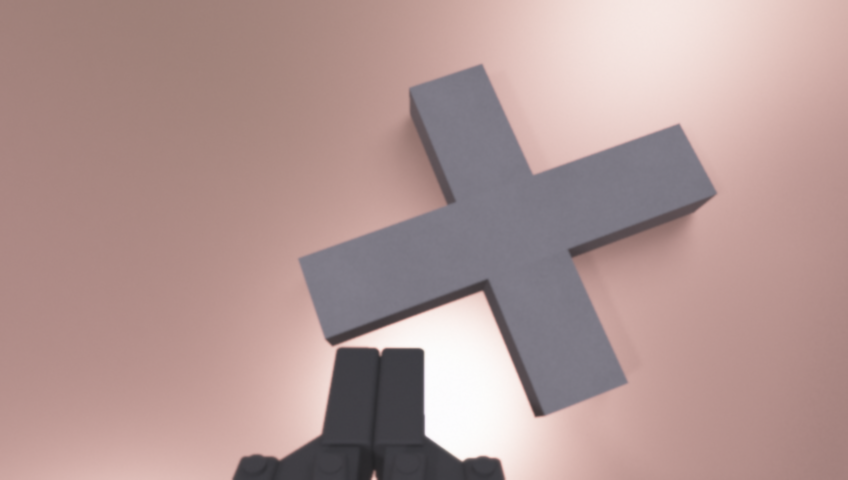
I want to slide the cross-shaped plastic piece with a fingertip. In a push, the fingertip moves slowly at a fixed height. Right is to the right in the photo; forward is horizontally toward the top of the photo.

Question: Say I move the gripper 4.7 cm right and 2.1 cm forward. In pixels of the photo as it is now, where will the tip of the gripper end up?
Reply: (560, 283)

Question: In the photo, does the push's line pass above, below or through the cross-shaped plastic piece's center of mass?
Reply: Below it

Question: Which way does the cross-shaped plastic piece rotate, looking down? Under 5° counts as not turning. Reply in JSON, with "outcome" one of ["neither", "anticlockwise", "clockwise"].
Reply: {"outcome": "anticlockwise"}

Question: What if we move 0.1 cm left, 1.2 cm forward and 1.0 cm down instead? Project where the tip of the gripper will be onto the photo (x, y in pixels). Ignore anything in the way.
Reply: (380, 325)
